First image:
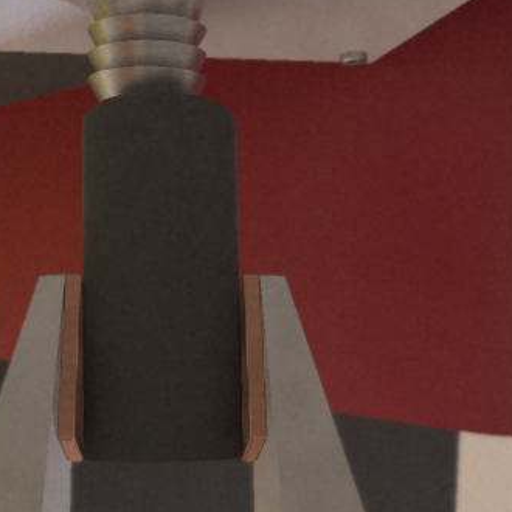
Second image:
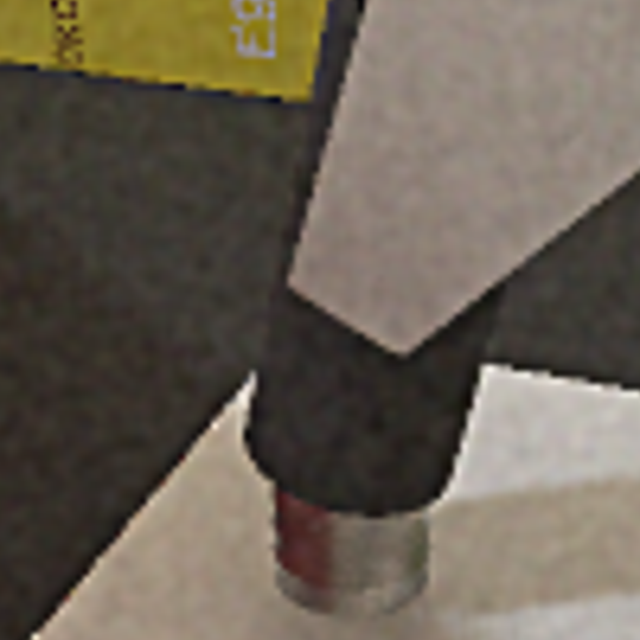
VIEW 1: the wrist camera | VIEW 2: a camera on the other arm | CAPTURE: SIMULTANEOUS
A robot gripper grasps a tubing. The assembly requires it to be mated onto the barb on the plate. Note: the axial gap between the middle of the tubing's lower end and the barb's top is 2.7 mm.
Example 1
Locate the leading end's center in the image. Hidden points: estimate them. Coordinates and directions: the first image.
[159, 123]

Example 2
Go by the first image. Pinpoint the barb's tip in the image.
[147, 103]

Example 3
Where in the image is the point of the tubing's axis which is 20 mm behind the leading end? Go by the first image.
[160, 266]

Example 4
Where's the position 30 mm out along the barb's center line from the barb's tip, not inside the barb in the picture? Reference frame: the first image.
[147, 320]

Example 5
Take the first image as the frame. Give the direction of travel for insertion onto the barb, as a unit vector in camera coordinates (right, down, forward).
[0.00, -0.99, -0.12]

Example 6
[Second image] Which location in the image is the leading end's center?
[348, 453]

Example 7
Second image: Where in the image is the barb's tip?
[352, 467]

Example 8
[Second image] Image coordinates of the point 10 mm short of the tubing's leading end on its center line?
[368, 369]

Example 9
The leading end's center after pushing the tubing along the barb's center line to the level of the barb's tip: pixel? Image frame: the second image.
[348, 475]

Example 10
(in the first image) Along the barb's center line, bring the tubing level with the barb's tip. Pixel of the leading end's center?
[159, 103]

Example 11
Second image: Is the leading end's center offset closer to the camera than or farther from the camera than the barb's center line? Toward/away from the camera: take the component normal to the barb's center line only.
closer

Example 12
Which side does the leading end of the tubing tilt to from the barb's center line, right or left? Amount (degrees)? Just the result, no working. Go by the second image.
11° left

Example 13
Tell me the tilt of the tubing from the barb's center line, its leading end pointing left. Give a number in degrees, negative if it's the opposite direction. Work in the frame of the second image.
11

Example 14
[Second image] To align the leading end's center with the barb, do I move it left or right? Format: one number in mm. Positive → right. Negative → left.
0.4

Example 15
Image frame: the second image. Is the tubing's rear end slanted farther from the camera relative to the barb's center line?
no

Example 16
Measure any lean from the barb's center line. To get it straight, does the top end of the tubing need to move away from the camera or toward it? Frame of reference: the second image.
Away

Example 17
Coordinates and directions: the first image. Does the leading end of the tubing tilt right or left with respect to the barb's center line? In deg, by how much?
1° left

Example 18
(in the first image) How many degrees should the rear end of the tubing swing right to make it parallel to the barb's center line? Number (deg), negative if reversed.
-1
